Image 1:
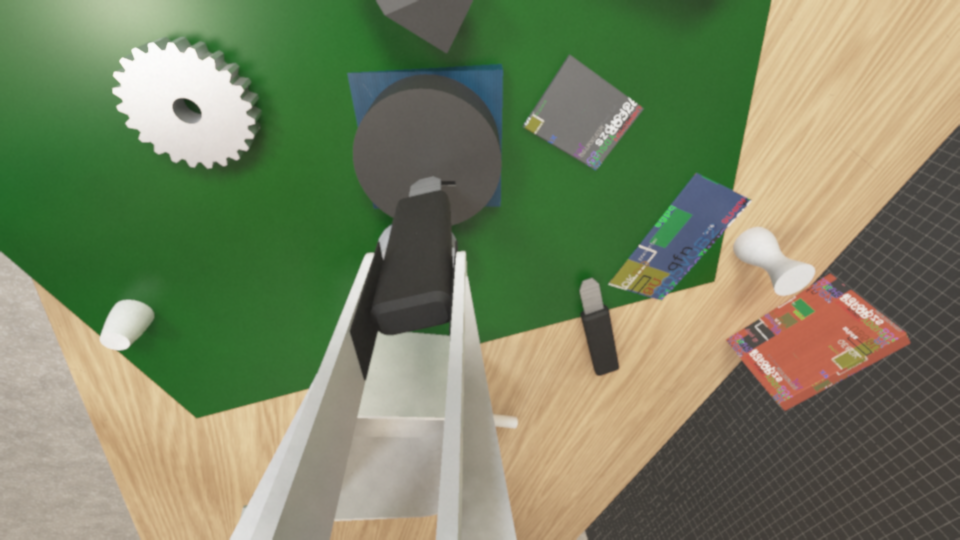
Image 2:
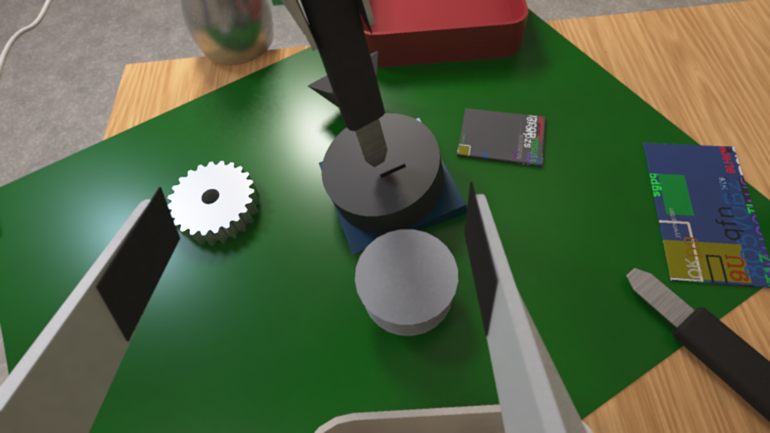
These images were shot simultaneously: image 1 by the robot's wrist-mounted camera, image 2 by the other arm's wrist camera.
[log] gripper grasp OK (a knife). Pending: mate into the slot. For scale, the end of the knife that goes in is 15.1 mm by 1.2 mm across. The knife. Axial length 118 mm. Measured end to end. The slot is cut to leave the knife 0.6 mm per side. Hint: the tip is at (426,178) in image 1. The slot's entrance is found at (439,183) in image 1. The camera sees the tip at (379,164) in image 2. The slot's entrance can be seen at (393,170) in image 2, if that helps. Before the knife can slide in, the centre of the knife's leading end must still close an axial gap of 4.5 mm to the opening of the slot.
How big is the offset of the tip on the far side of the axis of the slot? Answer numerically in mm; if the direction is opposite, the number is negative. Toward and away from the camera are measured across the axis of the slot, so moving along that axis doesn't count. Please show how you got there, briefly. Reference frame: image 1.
Image 1: tip at (426,178), slot at (439,183)
Image 2: tip at (379,164), slot at (393,170)
Let g be the gap along the axis, d the offset away from image 1's camera, and s the offset to the right in image 1
s ≈ -7.1 mm
In image 1 it looks -1.4 mm out along the axis: 0.46 g + 0.89 d + 0.03 s = -1.4
In image 2 it looks 6.6 mm out along the axis: 0.57 g - 0.81 d - 0.14 s = 6.6
Solving: g = 4.6 mm, d = -3.7 mm
=> -3.7
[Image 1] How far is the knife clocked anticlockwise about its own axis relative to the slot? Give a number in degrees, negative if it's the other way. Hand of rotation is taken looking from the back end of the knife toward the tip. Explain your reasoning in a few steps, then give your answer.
Across its tip, its midline runs from (419,180) to (433,177)
Matched to the slot, that would run from (419,178) to (433,178)
So it's rolled about 11° anticlockwise
=> +11
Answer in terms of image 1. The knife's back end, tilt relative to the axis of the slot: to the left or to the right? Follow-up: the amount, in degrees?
2 degrees right
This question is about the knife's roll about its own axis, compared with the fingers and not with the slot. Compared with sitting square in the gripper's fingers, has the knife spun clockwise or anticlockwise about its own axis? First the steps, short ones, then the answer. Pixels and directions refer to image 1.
Across its tip, its midline runs from (419,180) to (433,177)
Square in the fingers, that would run from (419,178) to (433,178)
So it's rolled about 11° anticlockwise
=> Anticlockwise
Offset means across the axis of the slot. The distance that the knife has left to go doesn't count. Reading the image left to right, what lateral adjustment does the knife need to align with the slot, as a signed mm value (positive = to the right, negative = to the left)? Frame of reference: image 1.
+7.1 mm
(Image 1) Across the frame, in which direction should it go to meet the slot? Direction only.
right
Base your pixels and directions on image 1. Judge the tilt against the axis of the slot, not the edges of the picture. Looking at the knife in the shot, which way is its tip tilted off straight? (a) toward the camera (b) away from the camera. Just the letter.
b
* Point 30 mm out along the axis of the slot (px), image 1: (435,213)
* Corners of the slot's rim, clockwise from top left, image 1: (424,181), (455,181), (455,185), (424,185)
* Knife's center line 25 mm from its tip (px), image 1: (424,196)
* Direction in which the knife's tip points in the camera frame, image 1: [-0.08, -0.50, 0.86]
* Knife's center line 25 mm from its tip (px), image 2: (370,134)
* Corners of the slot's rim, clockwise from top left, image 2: (380,174), (404,163), (405,166), (381,177)
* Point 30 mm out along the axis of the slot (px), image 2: (382,142)
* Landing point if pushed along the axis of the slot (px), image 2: (380,168)
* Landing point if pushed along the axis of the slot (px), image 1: (427,174)
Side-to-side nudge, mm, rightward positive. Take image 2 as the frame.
6.3 mm
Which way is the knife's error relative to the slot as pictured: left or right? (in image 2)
Left
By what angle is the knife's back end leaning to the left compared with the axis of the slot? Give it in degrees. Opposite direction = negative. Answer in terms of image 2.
-4
